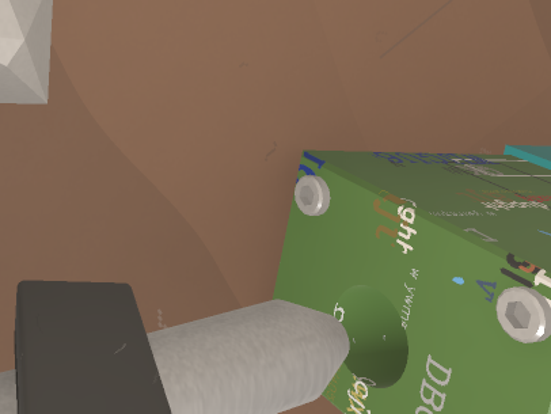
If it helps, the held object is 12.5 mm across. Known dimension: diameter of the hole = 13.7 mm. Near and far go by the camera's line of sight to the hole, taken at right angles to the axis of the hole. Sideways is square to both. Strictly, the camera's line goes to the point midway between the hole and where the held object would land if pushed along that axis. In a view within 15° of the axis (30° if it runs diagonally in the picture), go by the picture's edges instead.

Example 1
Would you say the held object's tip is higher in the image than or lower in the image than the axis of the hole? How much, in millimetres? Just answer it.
0.2 mm higher
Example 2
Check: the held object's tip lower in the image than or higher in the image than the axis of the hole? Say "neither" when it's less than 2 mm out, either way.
neither
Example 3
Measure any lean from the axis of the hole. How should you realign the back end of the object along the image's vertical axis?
Tilt it up
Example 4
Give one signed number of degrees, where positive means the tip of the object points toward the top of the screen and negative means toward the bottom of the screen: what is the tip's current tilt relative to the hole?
8.3
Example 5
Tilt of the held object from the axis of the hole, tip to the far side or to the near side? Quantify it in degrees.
1.1° to the far side
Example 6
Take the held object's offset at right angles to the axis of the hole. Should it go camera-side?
No.
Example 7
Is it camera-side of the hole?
Yes.
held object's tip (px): [331, 337]
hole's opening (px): [368, 335]
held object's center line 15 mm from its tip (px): [245, 363]
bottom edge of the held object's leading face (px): [339, 360]
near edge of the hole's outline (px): [406, 332]
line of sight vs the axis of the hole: 45.7°
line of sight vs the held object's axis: 47.2°
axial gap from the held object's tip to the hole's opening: 11.0 mm
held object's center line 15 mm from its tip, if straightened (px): [239, 345]
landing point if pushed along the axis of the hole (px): [393, 331]
